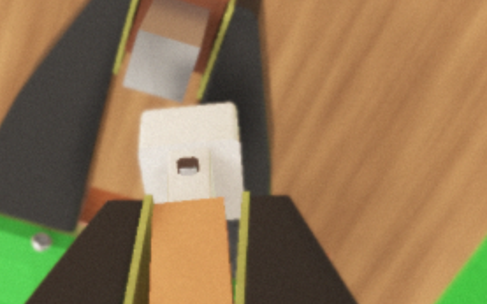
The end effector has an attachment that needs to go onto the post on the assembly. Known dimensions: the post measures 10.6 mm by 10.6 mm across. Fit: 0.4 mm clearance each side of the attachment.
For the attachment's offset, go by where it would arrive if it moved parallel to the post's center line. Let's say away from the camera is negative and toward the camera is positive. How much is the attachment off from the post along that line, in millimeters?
-7.1 mm
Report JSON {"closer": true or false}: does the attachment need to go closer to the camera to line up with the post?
{"closer": true}
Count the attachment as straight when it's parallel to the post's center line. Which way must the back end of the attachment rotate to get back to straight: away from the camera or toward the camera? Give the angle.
Toward the camera, 3°
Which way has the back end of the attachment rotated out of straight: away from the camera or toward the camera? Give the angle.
Away from the camera, 3°
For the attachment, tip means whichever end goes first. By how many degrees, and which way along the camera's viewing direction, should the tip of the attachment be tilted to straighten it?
3° away from the camera
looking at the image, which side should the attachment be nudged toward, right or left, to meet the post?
left
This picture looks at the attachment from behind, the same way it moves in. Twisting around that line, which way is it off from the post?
Counterclockwise.
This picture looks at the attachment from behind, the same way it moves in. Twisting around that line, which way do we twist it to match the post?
Clockwise.
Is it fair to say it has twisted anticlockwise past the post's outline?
Yes
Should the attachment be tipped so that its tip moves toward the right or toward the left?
Its tip should move toward the right.
